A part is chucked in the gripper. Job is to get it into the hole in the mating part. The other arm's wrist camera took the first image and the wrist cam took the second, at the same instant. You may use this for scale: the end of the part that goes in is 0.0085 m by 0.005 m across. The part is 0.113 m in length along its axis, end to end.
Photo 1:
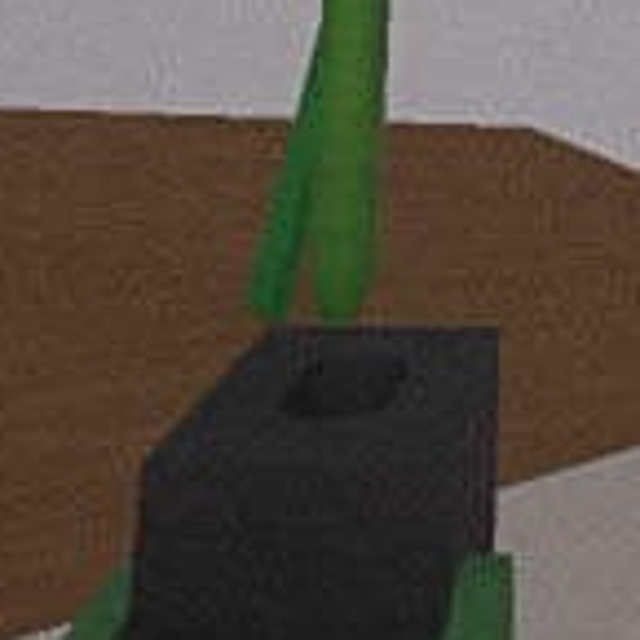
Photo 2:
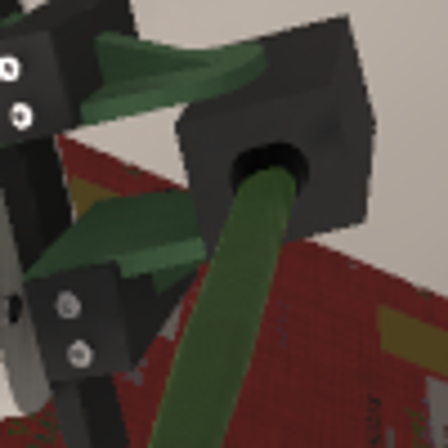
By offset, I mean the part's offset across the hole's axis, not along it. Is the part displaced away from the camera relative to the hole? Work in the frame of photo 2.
No
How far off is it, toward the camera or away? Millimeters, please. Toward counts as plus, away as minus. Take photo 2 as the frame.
+1.7 mm
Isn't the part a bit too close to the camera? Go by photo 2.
Yes
